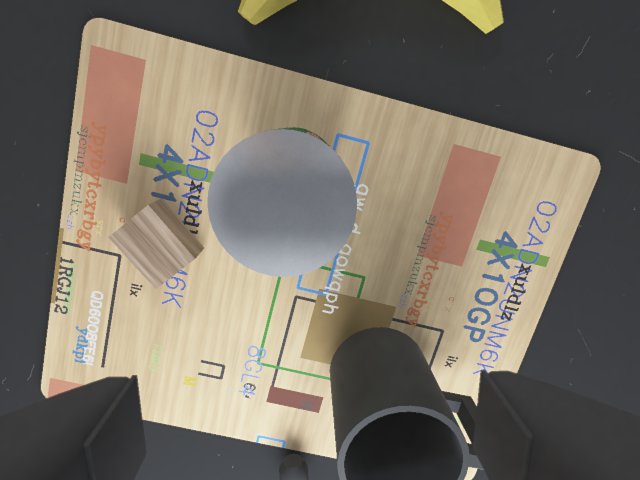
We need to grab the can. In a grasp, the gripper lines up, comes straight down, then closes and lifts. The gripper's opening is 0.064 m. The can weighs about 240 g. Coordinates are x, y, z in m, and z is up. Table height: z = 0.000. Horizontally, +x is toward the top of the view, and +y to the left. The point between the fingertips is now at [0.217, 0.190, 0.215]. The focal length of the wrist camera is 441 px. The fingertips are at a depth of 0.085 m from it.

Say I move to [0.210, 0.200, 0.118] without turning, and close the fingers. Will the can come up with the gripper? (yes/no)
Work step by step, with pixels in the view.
Open fingertips: [207, 279] and [364, 277]
Their height above the table: 0.118 m
Way in: clear.
The fingers overlap it by 0.016 m from their tips.
They only catch its edge, so the first finger pushes it aside.
Answer: no

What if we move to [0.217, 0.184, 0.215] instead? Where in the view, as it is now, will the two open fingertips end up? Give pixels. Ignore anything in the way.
[178, 414] and [510, 409]

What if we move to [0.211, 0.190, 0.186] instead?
[186, 362] and [432, 359]

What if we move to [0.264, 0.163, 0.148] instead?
[295, 148] and [497, 147]

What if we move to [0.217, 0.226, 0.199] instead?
[5, 372] and [293, 368]

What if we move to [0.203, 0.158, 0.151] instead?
[311, 329] and [497, 327]
